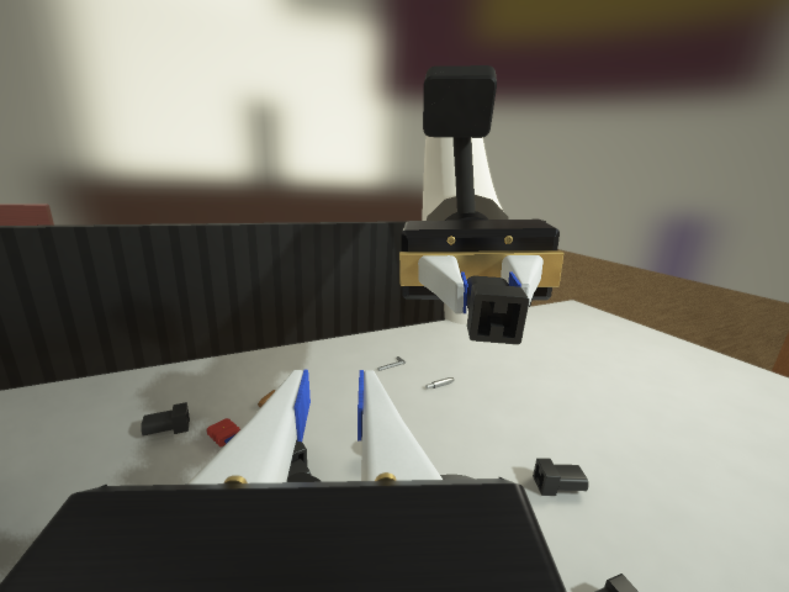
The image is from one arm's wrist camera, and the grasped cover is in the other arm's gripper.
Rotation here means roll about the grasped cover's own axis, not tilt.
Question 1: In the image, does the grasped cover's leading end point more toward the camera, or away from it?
toward
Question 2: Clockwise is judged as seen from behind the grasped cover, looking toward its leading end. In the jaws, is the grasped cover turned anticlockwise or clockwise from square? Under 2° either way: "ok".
anticlockwise
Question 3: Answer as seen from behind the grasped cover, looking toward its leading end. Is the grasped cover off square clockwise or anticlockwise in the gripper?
anticlockwise
